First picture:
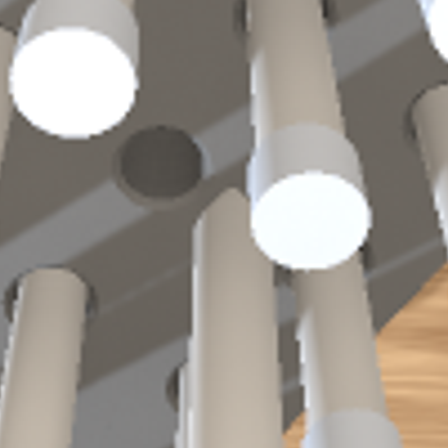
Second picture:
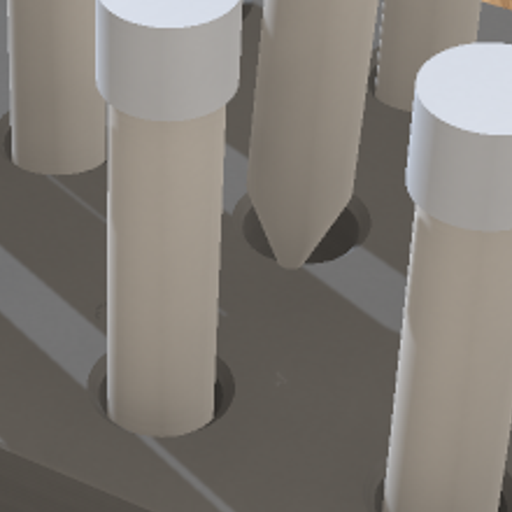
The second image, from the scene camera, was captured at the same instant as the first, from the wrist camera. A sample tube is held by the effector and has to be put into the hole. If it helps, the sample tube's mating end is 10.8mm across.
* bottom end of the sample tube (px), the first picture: (232, 195)
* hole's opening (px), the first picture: (162, 169)
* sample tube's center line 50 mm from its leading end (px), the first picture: (235, 435)
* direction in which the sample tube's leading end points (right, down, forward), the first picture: [-0.01, -0.40, 0.92]
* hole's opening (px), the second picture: (301, 219)
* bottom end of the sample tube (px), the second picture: (290, 261)
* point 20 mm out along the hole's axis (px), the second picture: (311, 68)
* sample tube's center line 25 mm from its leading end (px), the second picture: (313, 61)
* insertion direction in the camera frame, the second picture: [0.05, 0.73, 0.68]
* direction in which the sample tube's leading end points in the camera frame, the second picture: [0.01, 0.74, 0.67]
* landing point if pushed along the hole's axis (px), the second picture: (288, 283)
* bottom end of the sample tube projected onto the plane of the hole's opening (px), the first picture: (231, 183)
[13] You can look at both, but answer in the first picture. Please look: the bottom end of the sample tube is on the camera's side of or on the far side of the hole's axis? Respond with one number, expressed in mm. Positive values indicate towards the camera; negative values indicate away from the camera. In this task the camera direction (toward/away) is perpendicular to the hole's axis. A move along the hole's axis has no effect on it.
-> -2.7
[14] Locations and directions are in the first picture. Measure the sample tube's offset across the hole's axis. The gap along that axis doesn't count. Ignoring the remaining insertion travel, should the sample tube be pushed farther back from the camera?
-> No.
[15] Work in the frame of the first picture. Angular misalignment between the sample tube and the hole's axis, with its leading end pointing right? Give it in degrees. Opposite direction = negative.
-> 1.0
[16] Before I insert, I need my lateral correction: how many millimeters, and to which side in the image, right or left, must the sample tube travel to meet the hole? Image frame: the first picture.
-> 10.4 mm, left
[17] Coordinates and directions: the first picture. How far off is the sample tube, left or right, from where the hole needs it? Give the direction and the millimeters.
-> 10.4 mm right
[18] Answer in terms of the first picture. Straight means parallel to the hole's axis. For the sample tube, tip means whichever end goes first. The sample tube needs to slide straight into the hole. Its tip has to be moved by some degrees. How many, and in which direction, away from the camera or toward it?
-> 2.4 degrees, toward the camera.
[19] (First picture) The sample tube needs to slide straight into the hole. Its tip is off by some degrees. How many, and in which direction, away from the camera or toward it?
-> 2.4 degrees, away from the camera.
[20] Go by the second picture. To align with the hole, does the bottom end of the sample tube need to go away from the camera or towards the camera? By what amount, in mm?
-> away, 10.7 mm
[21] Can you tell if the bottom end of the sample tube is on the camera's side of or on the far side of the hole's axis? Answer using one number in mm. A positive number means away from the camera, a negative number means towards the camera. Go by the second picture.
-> -10.7
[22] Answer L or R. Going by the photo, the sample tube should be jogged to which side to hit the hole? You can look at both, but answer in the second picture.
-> R
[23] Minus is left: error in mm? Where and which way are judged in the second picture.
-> -0.8 mm
